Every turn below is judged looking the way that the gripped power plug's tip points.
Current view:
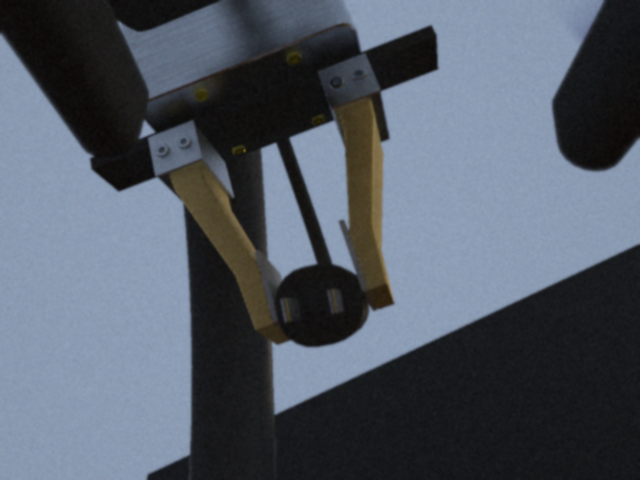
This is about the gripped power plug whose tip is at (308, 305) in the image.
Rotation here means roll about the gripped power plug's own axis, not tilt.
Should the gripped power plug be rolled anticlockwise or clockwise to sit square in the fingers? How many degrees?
clockwise, 8 degrees
